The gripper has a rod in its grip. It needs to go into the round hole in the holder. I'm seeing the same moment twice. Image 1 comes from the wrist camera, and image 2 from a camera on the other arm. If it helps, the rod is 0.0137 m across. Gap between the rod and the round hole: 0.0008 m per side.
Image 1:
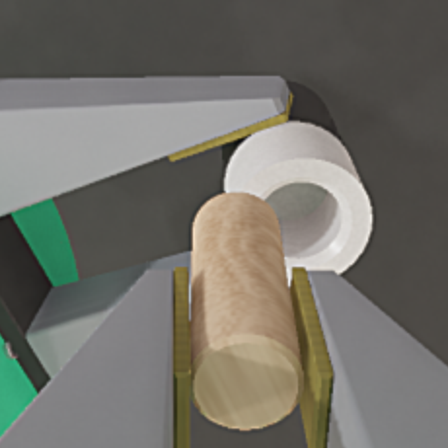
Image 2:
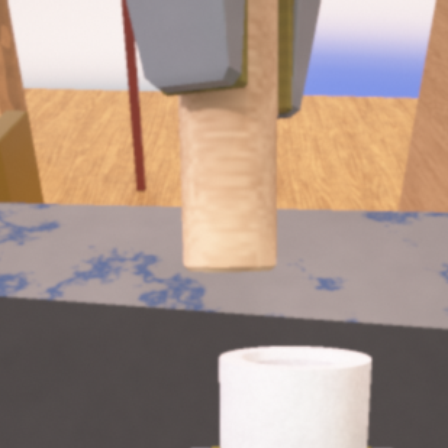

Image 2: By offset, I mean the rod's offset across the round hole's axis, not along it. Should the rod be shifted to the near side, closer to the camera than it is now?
No

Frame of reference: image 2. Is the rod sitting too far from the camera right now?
No

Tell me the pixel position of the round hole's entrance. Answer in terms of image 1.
[300, 224]

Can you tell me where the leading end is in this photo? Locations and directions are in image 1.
[236, 229]

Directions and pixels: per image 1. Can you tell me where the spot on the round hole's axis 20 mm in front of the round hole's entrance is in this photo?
[314, 279]

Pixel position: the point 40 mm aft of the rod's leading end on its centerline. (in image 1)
[245, 376]

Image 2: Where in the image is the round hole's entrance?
[294, 357]

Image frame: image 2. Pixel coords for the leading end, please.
[230, 270]

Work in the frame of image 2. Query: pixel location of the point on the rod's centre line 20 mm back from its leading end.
[228, 123]

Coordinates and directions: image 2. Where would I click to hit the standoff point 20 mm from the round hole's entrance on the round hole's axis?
[297, 232]

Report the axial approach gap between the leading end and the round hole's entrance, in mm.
14.3 mm

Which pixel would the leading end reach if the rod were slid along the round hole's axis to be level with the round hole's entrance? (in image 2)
[230, 365]

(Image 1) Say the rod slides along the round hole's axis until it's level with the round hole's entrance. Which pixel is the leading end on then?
[232, 193]
